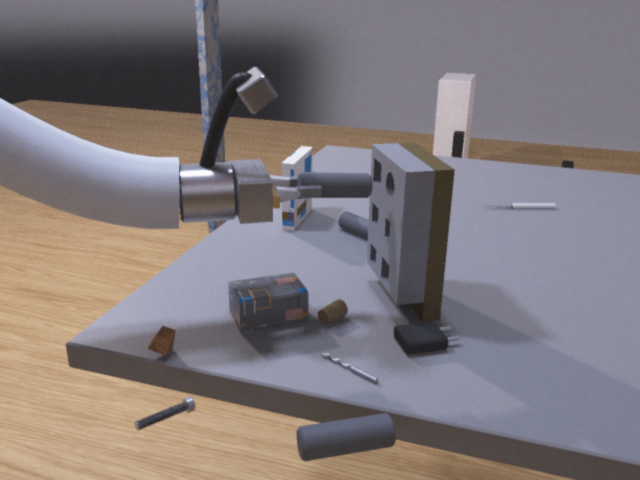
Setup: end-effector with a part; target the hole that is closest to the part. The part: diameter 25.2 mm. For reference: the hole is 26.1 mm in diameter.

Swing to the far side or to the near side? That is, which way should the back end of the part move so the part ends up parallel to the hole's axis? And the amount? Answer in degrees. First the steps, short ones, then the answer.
If it were straight, the part would be seen about 73° from end-on
It's seen about 72° from end-on
Its back end leans 73 - 72 = 1° to the near side, so its tip points to the far side
So: Far side, 1°

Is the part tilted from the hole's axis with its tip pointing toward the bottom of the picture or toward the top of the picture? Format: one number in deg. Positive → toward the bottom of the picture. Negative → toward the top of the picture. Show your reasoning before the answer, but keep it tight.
Tip at (369, 185)
50 mm back along its center line: (320, 185)
If it were straight, that would be at (320, 188)
The difference has a component of 3.3 px toward the top of the picture
At about 1.02 px/mm, that's 3.3 / 1.02 = 3.2 mm
Its back end leans asin(3.2 / 50) = 4° that way, so its tip points toward the bottom of the picture
So: 4
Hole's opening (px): (390, 185)
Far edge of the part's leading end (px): (365, 185)
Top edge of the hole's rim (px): (389, 172)
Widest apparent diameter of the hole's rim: 26 px
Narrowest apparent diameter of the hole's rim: 8 px
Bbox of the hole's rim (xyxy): [386, 172, 394, 197]
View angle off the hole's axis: 71°
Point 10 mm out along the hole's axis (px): (380, 185)
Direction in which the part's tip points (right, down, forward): [0.97, -0.01, 0.24]
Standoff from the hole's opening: 21.2 mm
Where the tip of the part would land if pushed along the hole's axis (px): (389, 184)
